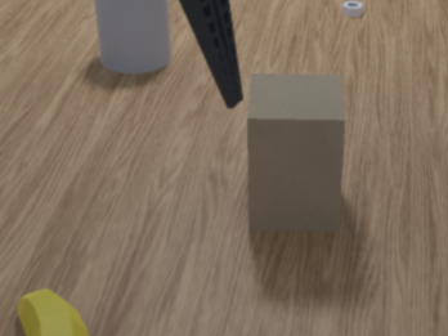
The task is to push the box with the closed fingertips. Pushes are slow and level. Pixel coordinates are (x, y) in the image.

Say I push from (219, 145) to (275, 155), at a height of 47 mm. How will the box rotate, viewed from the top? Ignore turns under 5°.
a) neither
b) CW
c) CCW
c
